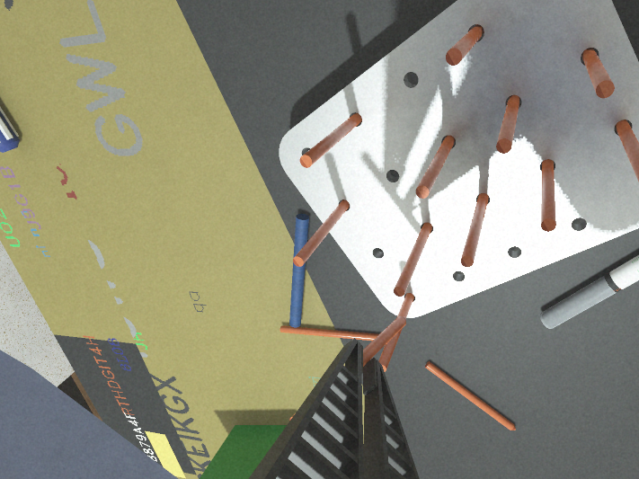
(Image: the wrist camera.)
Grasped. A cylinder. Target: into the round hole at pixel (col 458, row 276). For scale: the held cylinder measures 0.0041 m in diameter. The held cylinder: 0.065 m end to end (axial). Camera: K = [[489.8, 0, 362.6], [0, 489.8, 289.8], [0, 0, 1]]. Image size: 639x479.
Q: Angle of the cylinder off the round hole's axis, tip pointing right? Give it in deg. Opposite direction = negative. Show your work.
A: Tip at (404, 318)
20 mm back along its center line: (377, 344)
If it were straight, that would be at (391, 351)
The difference has a component of 16.0 px left
At about 2.86 px/mm, that's 16.0 / 2.86 = 5.6 mm
Its back end leans asin(5.6 / 20) = 16° that way, so its tip points right
=> 16
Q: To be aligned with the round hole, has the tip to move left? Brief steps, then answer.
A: Tip at (404, 318), round hole at (458, 276)
Gap along the axis ≈ 41.5 mm
Pushed straight in, it lands at (425, 264)
Its miss has a component of 35.2 px left
Scale that way ≈ 2.26 px/mm
Offset = 35.2 / 2.26 = 15.6 mm
=> No
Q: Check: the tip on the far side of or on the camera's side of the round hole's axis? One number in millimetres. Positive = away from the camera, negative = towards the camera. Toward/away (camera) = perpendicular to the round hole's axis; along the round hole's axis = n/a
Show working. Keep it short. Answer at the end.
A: Tip at (404, 318), round hole at (458, 276)
Gap along the axis ≈ 41.5 mm
Pushed straight in, it lands at (425, 264)
Its miss has a component of 1.1 px towards the camera
Scale that way ≈ 1.91 px/mm
Offset = 1.1 / 1.91 = 0.6 mm
=> -0.6
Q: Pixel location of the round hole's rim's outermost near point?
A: (460, 271)
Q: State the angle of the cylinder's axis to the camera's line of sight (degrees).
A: 42°
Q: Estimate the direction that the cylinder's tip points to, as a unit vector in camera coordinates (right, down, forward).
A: [0.54, -0.42, 0.73]
